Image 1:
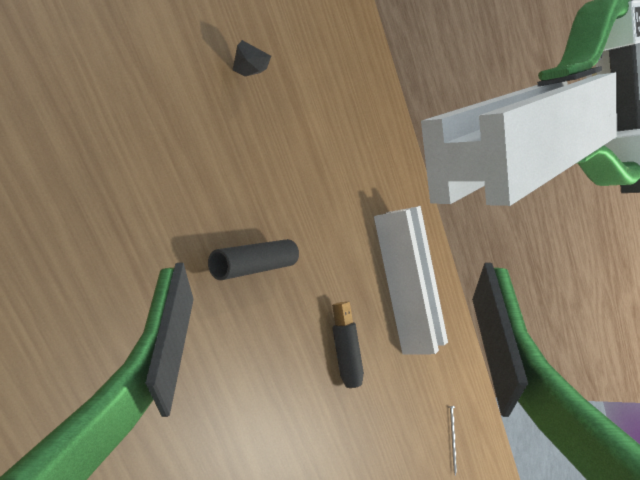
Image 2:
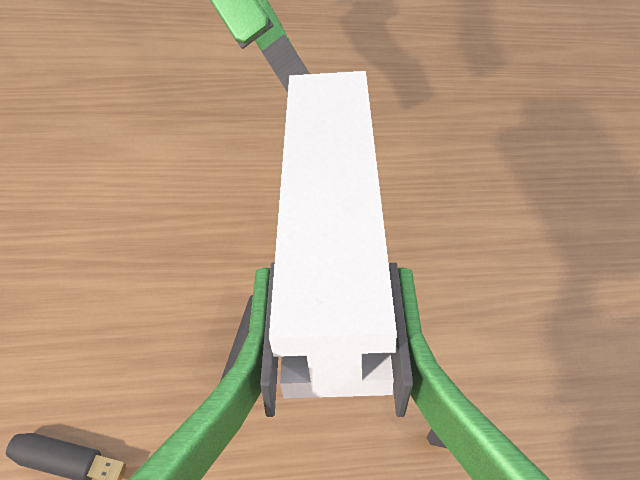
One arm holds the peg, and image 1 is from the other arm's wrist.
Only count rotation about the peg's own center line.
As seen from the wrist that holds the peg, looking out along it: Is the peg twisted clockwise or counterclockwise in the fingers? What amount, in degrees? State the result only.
counterclockwise, 3.8°
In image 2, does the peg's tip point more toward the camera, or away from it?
away
